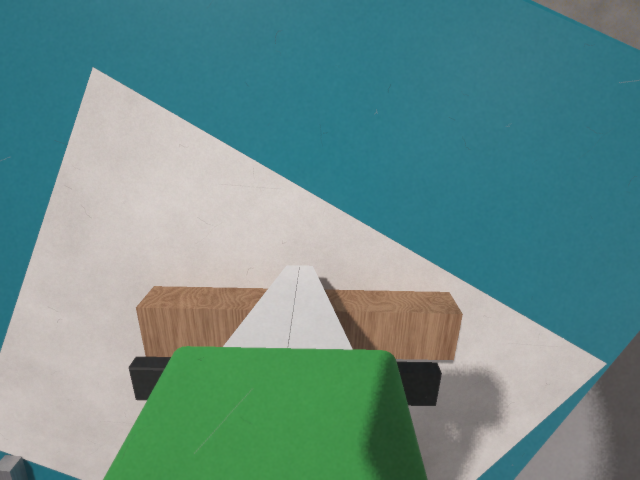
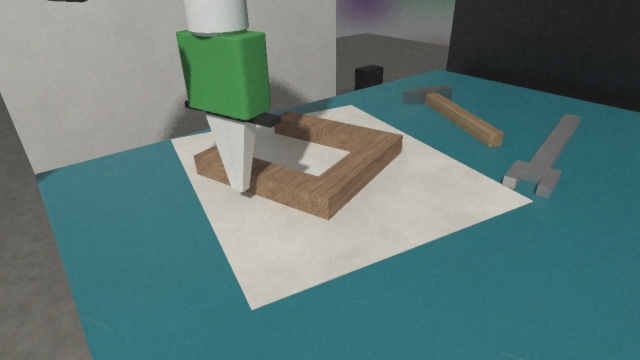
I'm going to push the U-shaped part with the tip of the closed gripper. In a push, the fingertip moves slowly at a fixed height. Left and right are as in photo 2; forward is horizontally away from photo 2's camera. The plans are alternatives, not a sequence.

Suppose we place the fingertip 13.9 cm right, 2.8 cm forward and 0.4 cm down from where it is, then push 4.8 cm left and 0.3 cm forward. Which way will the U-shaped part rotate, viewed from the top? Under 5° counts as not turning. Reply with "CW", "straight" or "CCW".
CW

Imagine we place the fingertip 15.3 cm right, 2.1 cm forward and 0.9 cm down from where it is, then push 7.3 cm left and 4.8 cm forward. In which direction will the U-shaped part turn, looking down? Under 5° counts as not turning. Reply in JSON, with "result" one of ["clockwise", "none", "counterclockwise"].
{"result": "none"}

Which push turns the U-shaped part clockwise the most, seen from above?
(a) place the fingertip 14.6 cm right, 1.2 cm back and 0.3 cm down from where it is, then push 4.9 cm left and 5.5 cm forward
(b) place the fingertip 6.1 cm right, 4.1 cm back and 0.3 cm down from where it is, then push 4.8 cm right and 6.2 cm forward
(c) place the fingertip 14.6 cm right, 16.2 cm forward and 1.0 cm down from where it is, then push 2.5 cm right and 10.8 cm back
(c)

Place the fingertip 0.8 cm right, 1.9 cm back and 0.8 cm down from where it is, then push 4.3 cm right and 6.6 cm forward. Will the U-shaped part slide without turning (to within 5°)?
Yes.

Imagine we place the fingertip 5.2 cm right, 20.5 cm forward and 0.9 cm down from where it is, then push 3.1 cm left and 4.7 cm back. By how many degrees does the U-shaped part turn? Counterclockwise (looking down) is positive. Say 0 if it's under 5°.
13

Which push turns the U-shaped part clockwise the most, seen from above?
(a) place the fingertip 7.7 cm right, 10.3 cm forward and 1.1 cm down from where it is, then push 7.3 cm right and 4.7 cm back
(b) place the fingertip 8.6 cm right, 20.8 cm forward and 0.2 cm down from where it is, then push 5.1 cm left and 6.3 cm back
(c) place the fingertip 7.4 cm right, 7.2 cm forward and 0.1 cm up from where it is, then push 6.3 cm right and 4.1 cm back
(a)

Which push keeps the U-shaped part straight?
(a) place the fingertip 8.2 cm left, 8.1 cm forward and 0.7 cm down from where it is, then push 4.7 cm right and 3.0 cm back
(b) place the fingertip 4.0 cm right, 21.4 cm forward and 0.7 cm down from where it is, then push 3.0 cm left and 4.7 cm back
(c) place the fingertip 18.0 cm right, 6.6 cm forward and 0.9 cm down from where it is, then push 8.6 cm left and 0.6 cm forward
(c)
